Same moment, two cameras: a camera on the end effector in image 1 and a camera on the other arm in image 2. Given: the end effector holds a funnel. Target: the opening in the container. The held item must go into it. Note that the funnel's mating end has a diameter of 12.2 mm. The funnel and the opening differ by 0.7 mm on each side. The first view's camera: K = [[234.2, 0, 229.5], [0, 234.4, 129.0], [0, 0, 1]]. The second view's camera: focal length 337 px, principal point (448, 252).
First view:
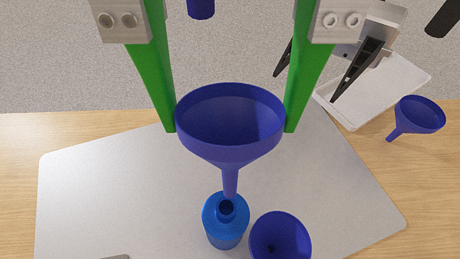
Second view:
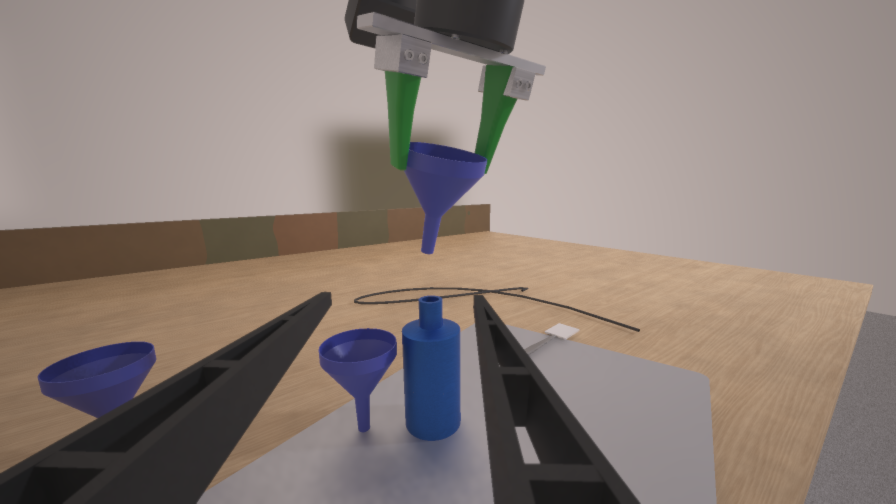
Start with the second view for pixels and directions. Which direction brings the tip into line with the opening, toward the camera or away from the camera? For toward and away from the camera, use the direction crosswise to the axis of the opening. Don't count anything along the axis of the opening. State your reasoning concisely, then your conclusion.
The second view: tip at (427, 251), opening at (430, 299)
The first view: tip at (230, 192), opening at (226, 207)
Let g be the gap along the axis, d the offset away from the second view's camera, and s the offset to the right in the second view
s ≈ -1.6 mm
In the second view it looks 36.5 mm out along the axis: 0.95 g + 0.32 d = 36.5
In the first view it looks 10.3 mm out along the axis: 0.25 g - 0.87 d + 0.43 s = 10.3
Solving: g = 38.9 mm, d = -1.4 mm
So: away
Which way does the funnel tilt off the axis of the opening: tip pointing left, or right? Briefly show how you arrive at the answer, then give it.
Tip at (427, 251)
50 mm back along its center line: (437, 188)
If it were straight, that would be at (425, 185)
The difference has a component of 12.0 px right
At about 1.38 px/mm, that's 12.0 / 1.38 = 8.7 mm
Its tail end leans asin(8.7 / 50) = 10° that way, so its tip points left
So: left
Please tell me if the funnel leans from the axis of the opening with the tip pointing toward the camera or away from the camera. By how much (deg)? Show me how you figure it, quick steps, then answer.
If it were straight, the funnel would be seen about 79° from end-on
It's seen about 65° from end-on
Its tail end leans 79 - 65 = 14° toward the camera, so its tip points away from the camera
So: away, 14°
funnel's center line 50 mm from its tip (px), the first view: (230, 143)
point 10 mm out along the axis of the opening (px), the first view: (226, 204)
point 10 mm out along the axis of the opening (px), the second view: (430, 287)
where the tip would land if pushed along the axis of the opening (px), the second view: (428, 299)
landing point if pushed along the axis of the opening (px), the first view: (228, 206)
